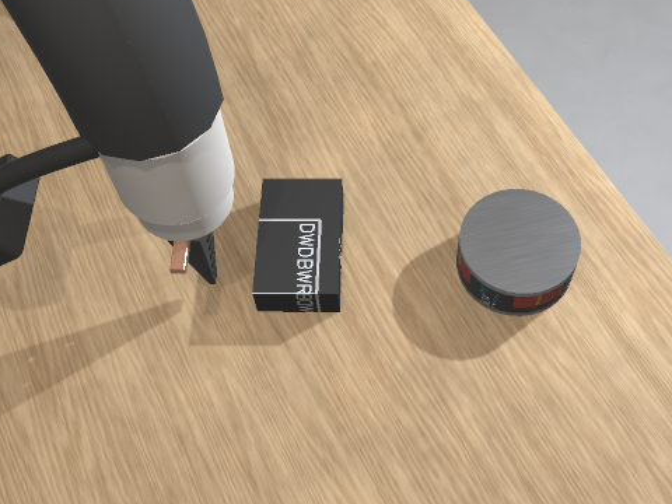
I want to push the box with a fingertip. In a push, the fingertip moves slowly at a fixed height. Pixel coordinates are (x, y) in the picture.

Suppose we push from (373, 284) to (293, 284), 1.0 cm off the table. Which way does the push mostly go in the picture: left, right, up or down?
left

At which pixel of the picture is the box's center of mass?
(300, 244)

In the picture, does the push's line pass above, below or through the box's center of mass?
Below it

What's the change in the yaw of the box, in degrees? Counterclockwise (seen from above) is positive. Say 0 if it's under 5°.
-29
